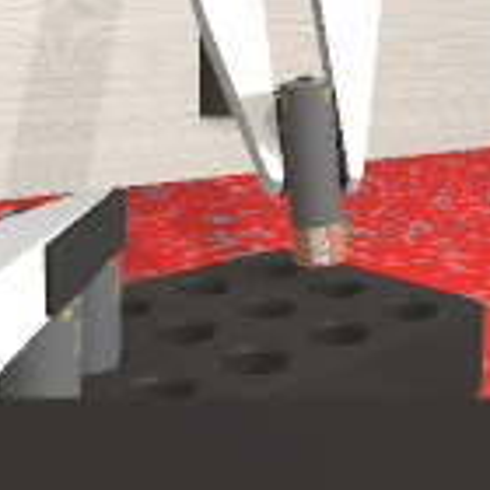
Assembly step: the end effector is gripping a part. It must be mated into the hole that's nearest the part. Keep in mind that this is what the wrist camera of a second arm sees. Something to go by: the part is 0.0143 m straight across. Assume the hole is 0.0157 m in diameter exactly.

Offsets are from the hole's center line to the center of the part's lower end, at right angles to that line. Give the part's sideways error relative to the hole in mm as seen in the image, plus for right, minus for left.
-4.1 mm
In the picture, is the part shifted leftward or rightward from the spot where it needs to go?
It's shifted leftward.
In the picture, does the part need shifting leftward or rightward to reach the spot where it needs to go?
It needs shifting rightward.
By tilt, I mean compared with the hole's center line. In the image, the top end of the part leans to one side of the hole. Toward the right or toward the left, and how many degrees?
Toward the left, 6°
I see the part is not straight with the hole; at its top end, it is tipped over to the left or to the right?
It is tipped to the left.
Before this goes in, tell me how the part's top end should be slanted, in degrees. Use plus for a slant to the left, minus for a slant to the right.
-6°
